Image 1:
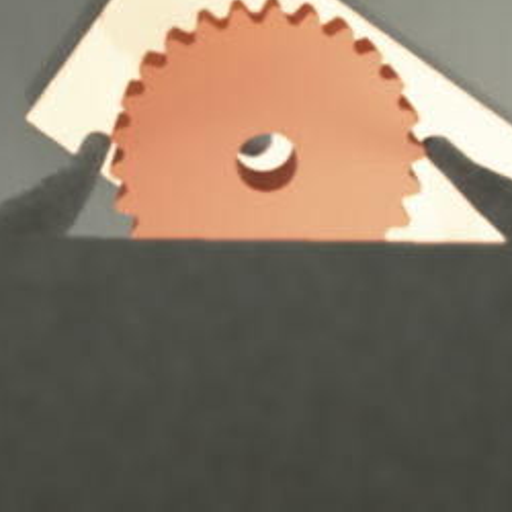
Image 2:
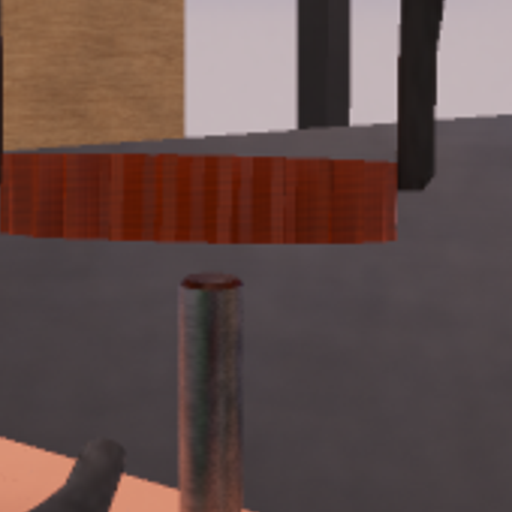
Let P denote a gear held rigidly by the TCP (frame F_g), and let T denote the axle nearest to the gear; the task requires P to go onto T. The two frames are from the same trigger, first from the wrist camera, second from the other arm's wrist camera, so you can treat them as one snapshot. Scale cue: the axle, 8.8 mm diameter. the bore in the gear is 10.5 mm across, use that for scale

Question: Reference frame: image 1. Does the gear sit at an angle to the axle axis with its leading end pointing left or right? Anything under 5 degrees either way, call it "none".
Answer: none

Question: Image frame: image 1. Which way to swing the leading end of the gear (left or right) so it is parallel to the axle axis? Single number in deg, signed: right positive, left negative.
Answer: -0.6

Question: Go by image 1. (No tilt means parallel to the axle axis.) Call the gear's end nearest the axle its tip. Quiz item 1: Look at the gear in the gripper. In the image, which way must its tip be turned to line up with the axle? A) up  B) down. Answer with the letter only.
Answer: B

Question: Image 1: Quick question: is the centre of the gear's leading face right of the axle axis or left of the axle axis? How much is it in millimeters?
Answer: 1.6 mm right

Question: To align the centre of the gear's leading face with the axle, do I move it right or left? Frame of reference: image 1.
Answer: left
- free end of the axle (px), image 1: x=252, y=136
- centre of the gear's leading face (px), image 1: x=263, y=141
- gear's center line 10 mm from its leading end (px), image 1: x=266, y=162
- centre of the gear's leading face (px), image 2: x=199, y=235
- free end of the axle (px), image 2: x=211, y=277
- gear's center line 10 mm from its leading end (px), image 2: x=200, y=162
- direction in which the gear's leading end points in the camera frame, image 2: [-0.02, 1.00, -0.01]
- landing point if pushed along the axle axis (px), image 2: x=199, y=277
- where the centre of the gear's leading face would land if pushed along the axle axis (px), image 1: x=261, y=135
